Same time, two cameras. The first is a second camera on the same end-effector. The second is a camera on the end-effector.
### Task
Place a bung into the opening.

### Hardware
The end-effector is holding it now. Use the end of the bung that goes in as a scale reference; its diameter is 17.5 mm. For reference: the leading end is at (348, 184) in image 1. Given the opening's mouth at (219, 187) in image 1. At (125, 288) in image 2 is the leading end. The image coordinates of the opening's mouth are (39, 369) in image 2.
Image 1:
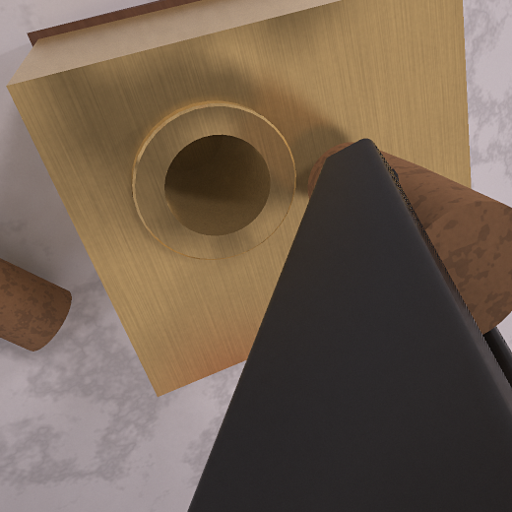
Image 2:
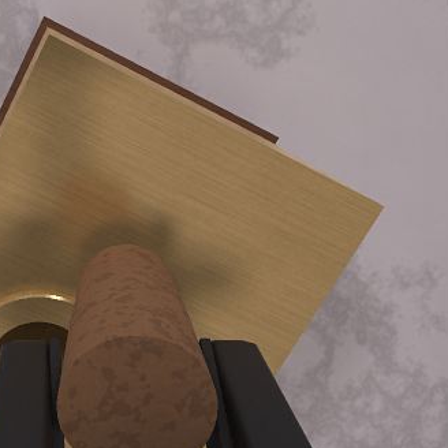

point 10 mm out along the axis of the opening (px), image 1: (232, 208)
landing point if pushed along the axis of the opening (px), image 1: (338, 176)
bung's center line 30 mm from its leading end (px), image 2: (133, 373)
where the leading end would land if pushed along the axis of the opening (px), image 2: (122, 278)

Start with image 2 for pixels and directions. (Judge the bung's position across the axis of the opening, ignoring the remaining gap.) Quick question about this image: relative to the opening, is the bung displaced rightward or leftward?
It's displaced rightward.

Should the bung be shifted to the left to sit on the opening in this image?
Yes
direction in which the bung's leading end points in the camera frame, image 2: [0.06, -0.31, 0.95]

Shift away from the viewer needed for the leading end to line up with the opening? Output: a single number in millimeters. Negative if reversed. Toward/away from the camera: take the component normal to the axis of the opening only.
15
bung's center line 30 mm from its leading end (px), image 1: (431, 248)

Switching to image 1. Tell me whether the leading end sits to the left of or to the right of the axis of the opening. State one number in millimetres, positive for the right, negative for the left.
22

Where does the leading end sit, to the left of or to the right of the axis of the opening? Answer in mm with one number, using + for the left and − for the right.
-22

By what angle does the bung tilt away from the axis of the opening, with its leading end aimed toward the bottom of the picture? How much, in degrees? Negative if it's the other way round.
3
